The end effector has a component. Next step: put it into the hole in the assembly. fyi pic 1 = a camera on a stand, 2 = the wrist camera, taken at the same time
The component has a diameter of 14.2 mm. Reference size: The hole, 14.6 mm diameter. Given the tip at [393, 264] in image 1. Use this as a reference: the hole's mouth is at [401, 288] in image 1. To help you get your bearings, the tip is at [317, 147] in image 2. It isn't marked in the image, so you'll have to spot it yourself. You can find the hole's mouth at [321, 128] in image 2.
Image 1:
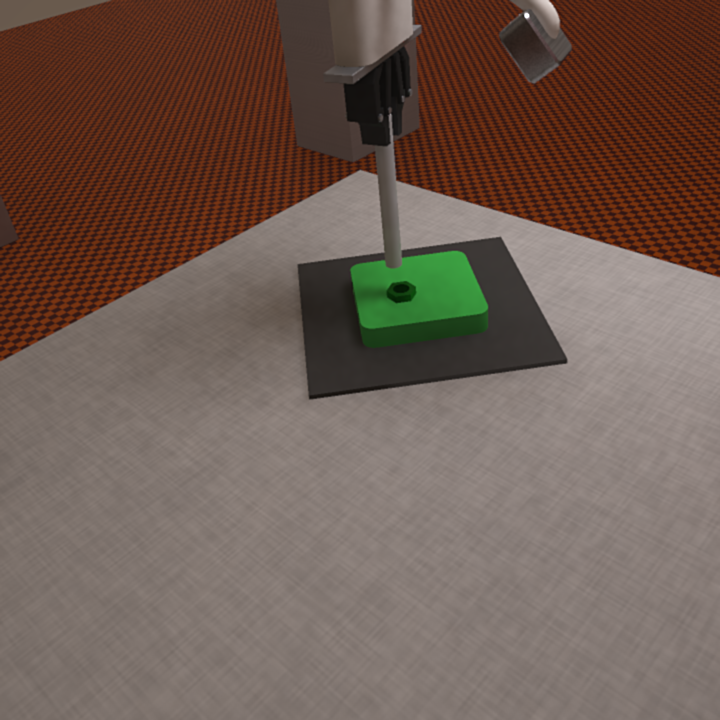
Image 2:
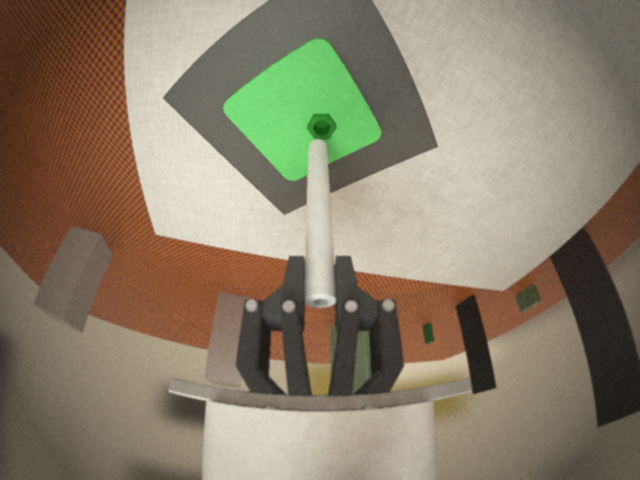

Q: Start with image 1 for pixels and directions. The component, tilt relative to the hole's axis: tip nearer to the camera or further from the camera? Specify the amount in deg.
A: 0.8° further
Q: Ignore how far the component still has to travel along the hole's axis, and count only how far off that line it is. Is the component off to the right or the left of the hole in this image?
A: The left
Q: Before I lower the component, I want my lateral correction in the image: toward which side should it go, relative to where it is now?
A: The right.
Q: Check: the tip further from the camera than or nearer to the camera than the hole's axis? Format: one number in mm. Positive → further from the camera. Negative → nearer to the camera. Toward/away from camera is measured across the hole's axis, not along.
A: 6
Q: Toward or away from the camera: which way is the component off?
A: Away from the camera
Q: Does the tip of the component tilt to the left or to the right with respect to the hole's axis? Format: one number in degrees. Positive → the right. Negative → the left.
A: 0.4
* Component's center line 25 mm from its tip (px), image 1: [391, 238]
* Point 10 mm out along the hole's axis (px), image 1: [400, 278]
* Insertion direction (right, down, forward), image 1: [0.09, 0.79, 0.61]
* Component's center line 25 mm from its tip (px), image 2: [318, 164]
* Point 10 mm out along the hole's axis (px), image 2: [321, 133]
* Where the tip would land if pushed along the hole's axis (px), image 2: [317, 135]
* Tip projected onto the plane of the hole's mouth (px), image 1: [395, 285]
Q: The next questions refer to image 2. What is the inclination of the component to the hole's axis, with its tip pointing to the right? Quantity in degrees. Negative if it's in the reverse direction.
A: -0.9
